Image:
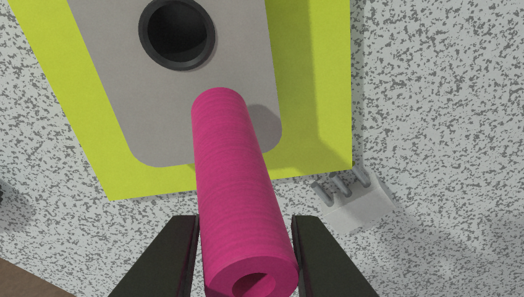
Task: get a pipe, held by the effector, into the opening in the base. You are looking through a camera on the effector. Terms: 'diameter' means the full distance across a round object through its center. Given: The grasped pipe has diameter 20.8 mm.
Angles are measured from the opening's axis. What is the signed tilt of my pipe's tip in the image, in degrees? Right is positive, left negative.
-9°

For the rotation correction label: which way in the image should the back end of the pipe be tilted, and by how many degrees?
Left, 9°

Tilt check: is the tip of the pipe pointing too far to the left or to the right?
left

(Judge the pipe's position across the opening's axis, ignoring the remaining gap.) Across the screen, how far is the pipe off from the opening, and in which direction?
21.8 mm to the right

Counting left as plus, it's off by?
-21.8 mm

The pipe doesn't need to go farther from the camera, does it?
No, it doesn't.
